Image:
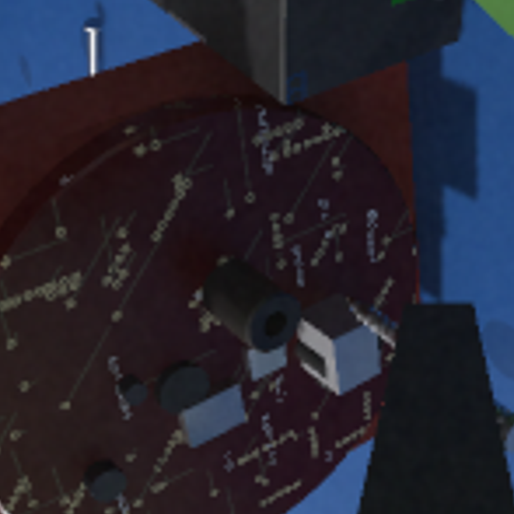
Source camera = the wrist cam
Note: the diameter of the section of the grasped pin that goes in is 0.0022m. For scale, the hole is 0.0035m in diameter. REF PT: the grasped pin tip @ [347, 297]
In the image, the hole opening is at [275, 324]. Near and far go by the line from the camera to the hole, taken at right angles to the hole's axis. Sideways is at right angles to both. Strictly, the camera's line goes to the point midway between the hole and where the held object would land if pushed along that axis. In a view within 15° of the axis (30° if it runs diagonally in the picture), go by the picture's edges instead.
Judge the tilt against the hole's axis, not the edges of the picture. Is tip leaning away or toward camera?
toward
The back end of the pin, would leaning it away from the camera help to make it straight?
No
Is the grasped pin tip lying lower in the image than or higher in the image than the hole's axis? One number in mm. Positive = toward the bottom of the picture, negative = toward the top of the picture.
-7.9
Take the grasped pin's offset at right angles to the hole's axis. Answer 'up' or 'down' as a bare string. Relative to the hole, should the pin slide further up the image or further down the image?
down
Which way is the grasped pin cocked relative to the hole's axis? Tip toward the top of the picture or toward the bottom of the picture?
Up
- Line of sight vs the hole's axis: 45 degrees
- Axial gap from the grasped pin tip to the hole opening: 8.0 mm
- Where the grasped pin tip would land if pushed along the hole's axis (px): [307, 270]
